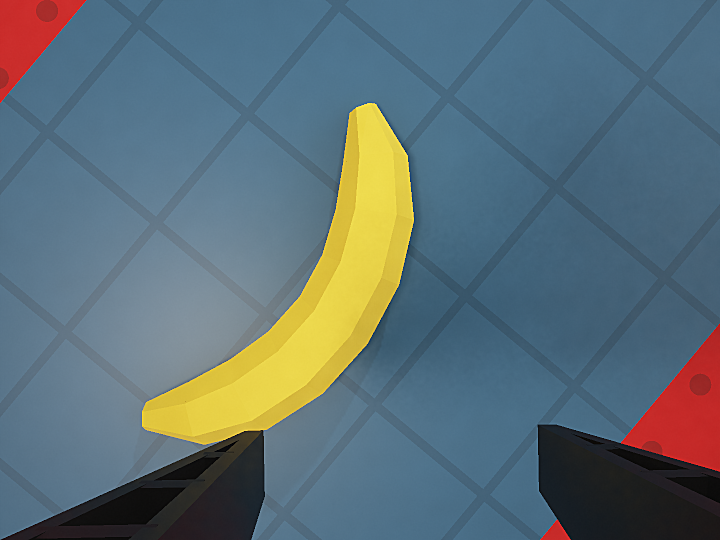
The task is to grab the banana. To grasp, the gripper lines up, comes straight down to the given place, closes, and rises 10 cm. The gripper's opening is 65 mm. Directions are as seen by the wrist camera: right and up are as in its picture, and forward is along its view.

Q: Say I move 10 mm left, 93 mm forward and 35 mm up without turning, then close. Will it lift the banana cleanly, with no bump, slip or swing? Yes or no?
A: Yes

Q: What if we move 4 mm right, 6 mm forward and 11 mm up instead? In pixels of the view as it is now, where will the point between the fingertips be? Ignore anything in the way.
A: (414, 409)

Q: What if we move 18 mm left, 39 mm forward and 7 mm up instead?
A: (333, 396)
